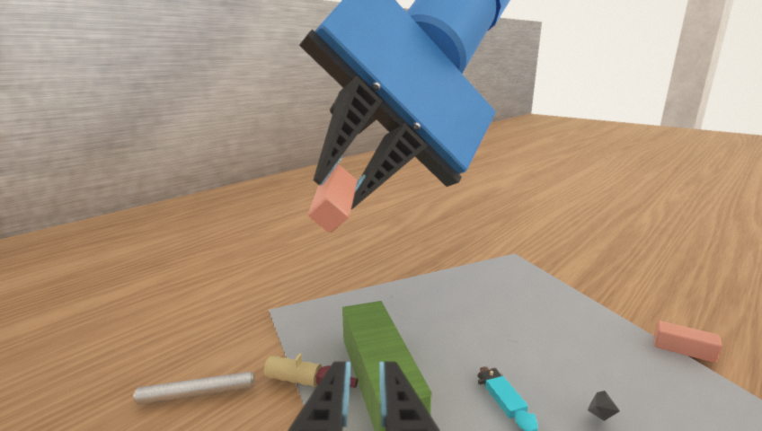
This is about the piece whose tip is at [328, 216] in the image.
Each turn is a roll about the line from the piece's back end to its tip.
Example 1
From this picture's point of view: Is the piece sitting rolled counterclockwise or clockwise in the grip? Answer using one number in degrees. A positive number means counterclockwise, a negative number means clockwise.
-1
